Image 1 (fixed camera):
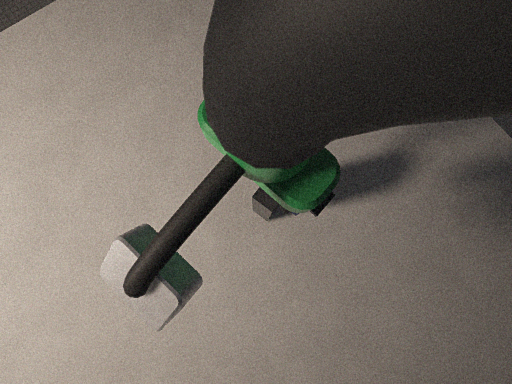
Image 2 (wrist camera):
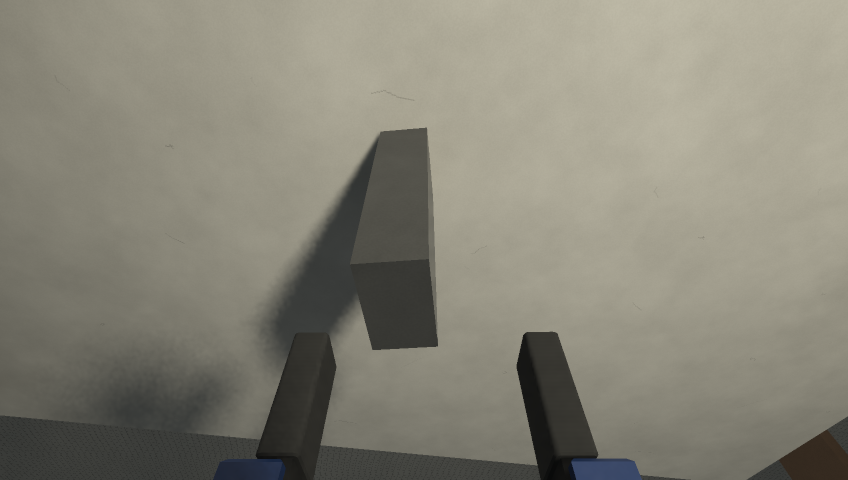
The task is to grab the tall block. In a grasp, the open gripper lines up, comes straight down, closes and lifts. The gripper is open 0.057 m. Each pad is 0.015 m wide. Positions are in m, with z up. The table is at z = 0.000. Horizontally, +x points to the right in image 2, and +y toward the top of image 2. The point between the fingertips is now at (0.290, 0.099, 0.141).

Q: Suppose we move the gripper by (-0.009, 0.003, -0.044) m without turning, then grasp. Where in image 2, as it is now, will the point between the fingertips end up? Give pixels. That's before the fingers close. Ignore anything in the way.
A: (403, 252)

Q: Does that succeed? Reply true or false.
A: true

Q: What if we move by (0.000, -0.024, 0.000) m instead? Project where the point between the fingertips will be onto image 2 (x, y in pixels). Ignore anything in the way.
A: (426, 394)

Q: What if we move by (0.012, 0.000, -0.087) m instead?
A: (451, 201)

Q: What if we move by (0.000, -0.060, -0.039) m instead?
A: (426, 360)

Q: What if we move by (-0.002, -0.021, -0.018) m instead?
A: (419, 347)

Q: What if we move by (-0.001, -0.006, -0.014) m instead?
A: (422, 329)

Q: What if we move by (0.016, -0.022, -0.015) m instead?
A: (467, 354)

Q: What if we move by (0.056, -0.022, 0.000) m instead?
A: (589, 391)

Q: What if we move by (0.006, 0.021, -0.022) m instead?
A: (443, 252)
